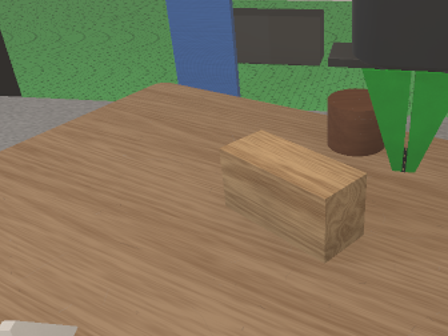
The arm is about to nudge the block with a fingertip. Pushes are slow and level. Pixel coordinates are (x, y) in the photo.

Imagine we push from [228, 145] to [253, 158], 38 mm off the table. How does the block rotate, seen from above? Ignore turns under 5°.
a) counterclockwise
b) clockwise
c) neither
c
